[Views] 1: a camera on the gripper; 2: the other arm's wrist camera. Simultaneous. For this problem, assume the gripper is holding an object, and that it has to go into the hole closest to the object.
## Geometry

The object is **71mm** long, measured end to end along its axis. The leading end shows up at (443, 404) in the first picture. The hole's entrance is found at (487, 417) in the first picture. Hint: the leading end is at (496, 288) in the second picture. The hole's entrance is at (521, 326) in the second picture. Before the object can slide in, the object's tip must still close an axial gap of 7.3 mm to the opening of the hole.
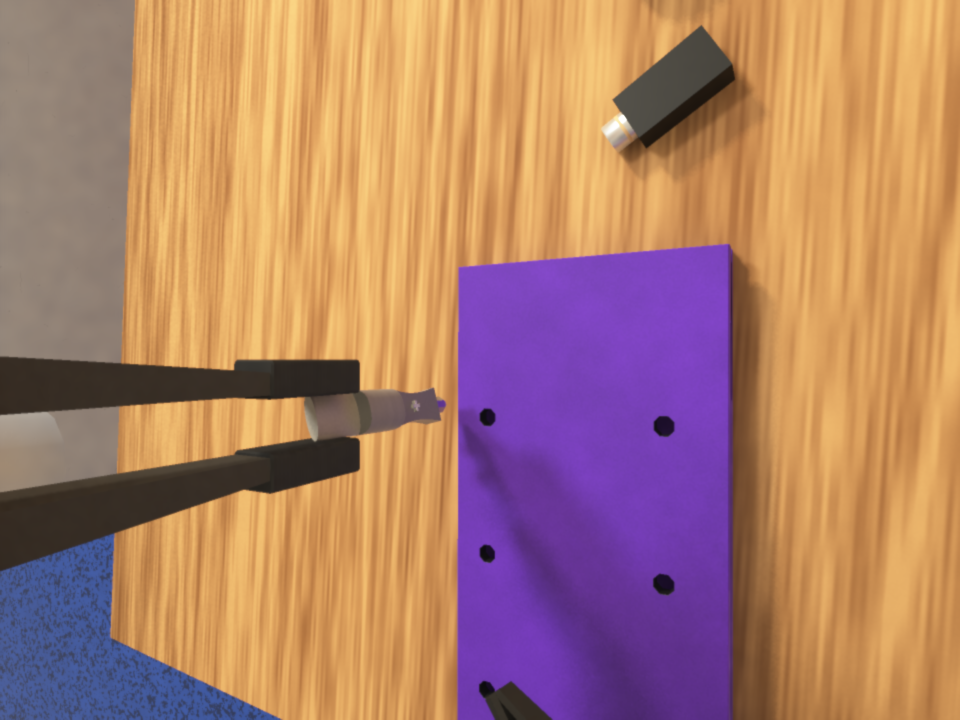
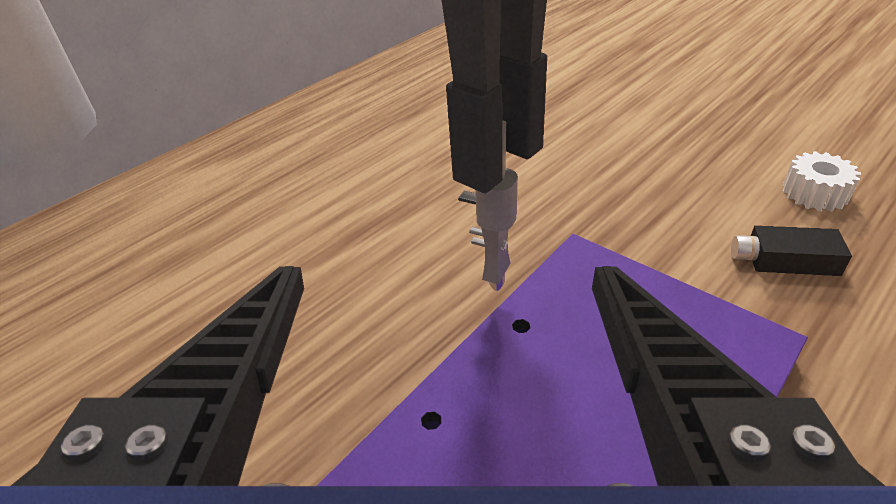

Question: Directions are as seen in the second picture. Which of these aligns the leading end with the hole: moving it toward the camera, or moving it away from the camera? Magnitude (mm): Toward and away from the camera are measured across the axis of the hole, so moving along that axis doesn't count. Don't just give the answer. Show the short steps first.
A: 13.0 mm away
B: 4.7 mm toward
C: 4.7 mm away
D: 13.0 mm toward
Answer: The second picture: leading end at (496, 288), hole at (521, 326)
The first picture: leading end at (443, 404), hole at (487, 417)
Let g be the gap along the axis, d the offset away from the second picture's camera, and s the offset to the right in the second picture
s ≈ -9.8 mm
In the second picture it looks 14.3 mm out along the axis: 0.65 g + 0.76 d + 0.02 s = 14.3
In the first picture it looks -7.8 mm across the axis (down is positive): -0.91 d - 0.41 s = -7.8
Solving: g = 7.1 mm, d = 13.0 mm
Answer: D
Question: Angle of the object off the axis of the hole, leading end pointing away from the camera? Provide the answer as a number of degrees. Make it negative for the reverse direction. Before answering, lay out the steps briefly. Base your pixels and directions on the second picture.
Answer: If it were straight, the object would be seen about 44° from end-on
It's seen about 45° from end-on
Its tail end leans 45 - 44 = 1° away from the camera, so its leading end points toward the camera
Answer: -1
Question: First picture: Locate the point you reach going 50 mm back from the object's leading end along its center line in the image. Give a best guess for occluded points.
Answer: (360, 412)
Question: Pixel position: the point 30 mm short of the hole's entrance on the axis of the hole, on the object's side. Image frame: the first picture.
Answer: (447, 424)
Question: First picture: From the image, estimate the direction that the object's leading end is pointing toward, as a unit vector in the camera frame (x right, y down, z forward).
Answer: [0.47, 0.02, 0.88]
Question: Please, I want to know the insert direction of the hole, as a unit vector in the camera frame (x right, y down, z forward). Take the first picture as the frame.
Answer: [0.47, 0.00, 0.88]
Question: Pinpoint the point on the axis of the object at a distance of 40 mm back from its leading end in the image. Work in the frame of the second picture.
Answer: (496, 208)
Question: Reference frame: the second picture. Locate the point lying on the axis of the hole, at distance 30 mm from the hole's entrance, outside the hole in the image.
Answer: (522, 270)
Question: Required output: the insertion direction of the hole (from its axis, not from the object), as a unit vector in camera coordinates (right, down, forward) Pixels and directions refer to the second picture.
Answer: [0.06, 0.74, 0.67]
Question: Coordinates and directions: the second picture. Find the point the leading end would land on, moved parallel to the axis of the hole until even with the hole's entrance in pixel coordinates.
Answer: (496, 301)
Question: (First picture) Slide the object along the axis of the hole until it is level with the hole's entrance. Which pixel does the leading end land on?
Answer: (452, 403)
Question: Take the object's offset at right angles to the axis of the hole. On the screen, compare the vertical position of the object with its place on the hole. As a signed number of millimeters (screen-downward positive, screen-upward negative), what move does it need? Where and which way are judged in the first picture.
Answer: +7.3 mm
